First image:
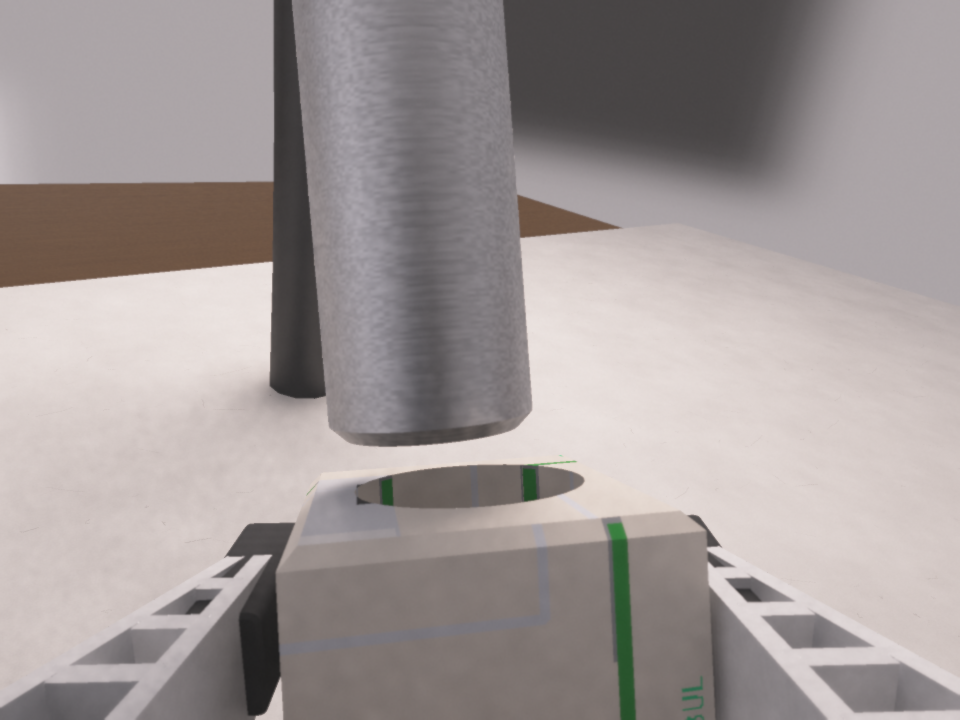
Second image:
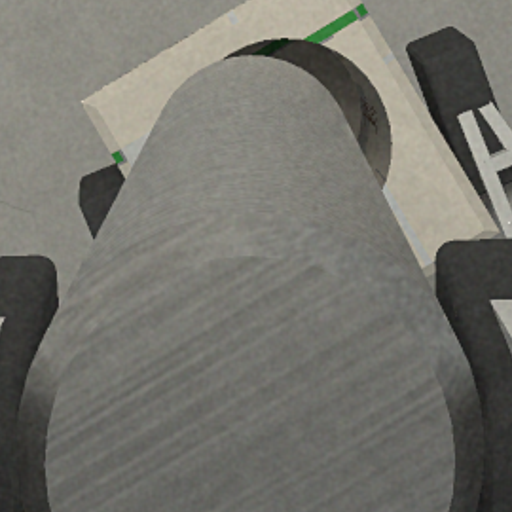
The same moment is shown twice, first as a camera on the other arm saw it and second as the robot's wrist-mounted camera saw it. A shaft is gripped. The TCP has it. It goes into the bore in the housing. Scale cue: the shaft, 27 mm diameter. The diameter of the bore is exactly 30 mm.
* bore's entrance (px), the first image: (470,482)
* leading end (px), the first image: (432,430)
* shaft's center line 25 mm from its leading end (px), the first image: (417,242)
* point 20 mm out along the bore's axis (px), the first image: (462,331)
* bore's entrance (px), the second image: (285,145)
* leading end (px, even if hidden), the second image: (251,154)
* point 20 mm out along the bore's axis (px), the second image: (291,162)
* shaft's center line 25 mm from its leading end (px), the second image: (251,188)
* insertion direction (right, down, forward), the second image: [-0.01, 0.06, 1.00]
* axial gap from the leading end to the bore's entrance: 7.0 mm
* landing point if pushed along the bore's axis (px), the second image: (251,148)
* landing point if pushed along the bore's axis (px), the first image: (435,482)

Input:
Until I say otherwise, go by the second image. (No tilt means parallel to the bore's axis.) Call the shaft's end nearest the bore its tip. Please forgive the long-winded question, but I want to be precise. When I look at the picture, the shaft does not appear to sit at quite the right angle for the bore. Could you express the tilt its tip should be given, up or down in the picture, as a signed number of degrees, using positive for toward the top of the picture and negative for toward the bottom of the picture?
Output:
-2.7°

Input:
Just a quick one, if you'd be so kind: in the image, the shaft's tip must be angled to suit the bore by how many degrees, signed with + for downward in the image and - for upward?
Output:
+2.7°

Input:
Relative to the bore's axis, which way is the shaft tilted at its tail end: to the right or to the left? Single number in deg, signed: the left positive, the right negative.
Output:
+0.6

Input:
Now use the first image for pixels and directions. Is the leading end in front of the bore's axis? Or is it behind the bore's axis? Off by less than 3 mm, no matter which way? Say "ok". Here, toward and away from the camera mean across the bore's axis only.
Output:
ok
